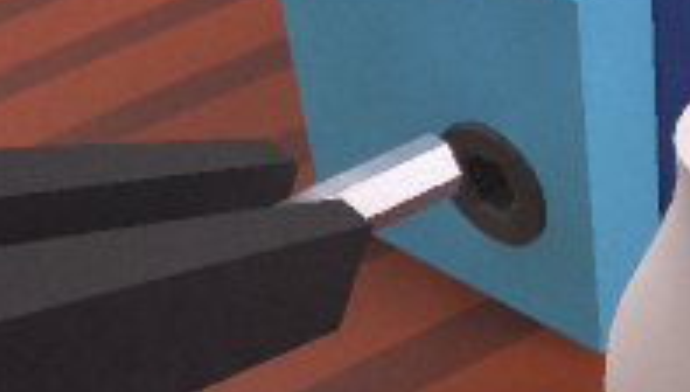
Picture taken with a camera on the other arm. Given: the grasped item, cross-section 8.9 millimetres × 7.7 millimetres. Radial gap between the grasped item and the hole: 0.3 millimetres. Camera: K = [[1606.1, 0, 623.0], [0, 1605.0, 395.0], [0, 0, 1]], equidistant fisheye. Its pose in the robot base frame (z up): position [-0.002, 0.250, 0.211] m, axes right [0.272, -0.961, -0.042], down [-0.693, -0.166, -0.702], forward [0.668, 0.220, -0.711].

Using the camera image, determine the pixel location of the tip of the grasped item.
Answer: (447, 161)
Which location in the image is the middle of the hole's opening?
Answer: (486, 187)
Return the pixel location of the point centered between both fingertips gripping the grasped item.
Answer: (307, 231)
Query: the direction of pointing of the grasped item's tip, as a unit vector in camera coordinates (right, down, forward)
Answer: [0.81, -0.45, 0.39]
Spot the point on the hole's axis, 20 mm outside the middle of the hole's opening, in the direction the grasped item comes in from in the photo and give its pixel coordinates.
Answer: (386, 263)
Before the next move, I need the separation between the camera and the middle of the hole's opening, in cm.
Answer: 22.5 cm
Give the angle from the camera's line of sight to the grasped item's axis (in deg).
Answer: 69
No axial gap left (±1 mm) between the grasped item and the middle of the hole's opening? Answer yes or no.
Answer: no
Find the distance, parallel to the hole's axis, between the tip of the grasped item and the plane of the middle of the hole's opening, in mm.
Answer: 7 mm
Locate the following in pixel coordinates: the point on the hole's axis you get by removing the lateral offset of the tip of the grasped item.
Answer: (453, 212)
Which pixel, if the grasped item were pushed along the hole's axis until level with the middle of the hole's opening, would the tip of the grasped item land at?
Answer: (482, 136)
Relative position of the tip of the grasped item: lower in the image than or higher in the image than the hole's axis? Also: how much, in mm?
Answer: 6 mm higher
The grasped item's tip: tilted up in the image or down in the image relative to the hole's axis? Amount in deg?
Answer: 11 deg down
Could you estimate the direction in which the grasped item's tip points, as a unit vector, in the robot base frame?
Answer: [0.79, -0.62, 0.00]
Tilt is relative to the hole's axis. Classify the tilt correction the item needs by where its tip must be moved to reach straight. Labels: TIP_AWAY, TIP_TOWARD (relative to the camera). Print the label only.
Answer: TIP_AWAY
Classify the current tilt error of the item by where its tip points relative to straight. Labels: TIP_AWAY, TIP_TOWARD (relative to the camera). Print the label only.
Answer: TIP_TOWARD
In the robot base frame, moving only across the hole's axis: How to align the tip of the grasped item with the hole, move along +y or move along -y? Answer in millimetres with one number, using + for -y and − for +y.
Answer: 0
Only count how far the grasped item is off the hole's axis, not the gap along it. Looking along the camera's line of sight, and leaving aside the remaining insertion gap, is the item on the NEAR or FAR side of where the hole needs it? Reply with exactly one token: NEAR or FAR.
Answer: NEAR
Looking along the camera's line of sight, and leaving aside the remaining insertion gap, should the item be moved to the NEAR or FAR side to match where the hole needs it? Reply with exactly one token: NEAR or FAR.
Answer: FAR
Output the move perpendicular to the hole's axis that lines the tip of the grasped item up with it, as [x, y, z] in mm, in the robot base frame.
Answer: [0.1, 0.3, -9.0]
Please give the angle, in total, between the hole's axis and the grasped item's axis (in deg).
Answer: 15
